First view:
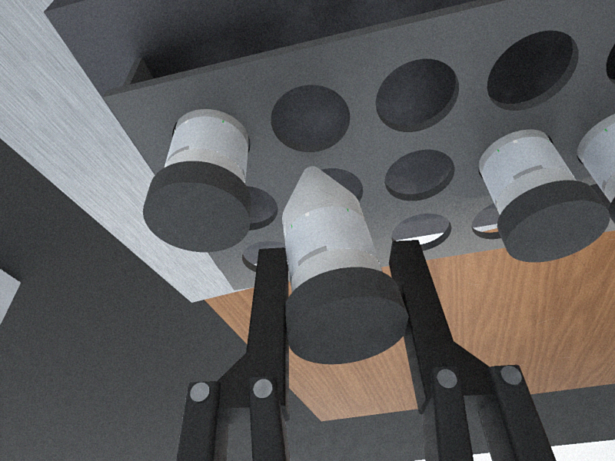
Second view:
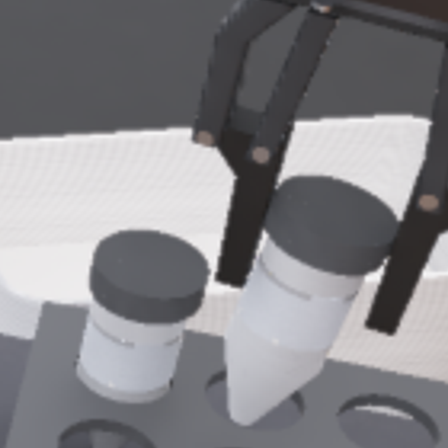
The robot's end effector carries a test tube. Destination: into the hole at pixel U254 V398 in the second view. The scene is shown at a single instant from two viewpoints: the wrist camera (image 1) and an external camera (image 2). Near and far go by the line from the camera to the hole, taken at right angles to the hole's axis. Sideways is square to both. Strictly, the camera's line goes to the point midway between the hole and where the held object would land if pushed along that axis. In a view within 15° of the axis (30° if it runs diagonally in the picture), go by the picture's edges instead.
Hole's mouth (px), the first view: (310, 121)
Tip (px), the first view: (311, 173)
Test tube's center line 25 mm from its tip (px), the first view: (321, 215)
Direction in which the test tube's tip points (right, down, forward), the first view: [-0.13, -0.70, 0.70]
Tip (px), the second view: (241, 417)
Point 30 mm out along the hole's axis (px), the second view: (279, 319)
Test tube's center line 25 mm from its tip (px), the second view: (272, 350)
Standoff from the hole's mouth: 0.71 cm
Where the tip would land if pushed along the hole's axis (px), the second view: (235, 435)
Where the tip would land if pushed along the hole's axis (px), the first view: (310, 161)

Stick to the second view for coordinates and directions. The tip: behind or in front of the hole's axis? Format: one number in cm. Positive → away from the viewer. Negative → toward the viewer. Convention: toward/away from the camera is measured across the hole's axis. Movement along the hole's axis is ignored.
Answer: -1.96

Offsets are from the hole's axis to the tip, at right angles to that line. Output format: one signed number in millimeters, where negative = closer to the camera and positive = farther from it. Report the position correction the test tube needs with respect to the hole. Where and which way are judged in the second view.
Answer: 19.6

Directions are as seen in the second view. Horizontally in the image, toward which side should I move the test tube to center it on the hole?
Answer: The right.

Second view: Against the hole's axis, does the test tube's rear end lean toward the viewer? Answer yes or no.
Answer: No

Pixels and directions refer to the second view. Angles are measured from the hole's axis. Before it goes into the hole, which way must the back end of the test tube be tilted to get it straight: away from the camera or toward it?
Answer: The back end must be tilted 4° toward the camera.
